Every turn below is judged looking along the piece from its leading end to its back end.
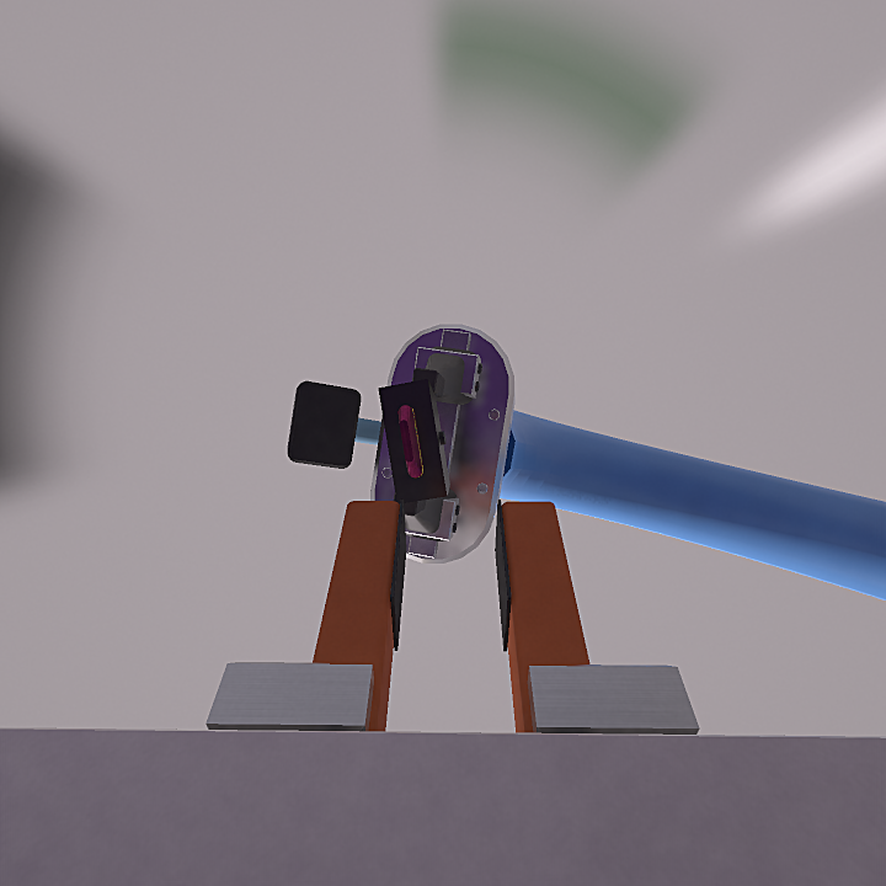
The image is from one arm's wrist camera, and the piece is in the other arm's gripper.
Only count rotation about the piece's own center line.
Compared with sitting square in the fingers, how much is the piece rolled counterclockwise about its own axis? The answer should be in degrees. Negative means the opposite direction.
+18.6
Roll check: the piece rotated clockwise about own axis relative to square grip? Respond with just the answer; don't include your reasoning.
No
